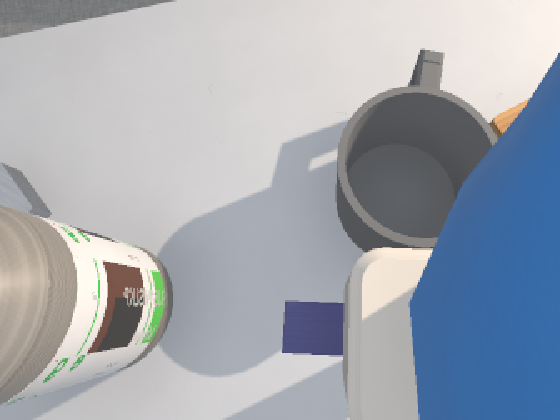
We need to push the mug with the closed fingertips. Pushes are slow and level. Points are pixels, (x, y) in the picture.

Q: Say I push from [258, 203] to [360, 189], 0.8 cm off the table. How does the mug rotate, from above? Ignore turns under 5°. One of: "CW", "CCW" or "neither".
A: neither
